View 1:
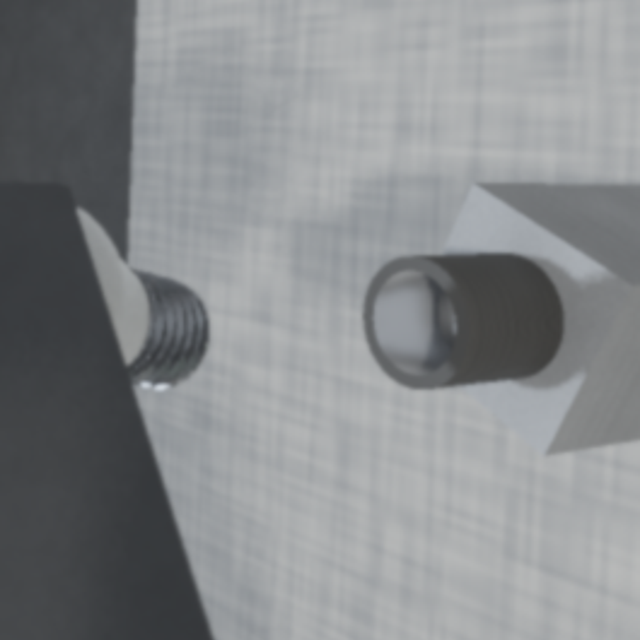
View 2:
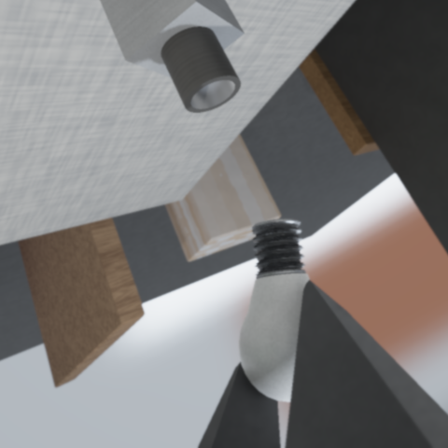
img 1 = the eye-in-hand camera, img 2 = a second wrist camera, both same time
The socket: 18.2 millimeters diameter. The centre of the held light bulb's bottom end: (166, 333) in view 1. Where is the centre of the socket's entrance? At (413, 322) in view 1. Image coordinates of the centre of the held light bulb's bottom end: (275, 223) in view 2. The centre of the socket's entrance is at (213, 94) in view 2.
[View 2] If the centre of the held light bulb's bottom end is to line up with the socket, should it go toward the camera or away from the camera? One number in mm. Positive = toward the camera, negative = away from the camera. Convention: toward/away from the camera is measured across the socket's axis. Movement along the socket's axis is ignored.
0.9
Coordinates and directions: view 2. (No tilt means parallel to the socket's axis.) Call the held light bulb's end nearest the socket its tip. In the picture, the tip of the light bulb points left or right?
right
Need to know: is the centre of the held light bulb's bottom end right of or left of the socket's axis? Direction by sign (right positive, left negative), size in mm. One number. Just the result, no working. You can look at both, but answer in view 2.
-0.7
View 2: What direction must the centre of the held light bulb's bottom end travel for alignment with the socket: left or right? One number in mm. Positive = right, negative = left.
0.7
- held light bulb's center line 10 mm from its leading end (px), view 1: (128, 325)
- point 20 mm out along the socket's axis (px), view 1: (329, 329)
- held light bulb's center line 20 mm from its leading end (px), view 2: (282, 287)
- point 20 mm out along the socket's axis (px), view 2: (235, 138)
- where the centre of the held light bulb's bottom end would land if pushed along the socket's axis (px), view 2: (212, 96)
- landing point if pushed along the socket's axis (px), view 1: (413, 315)
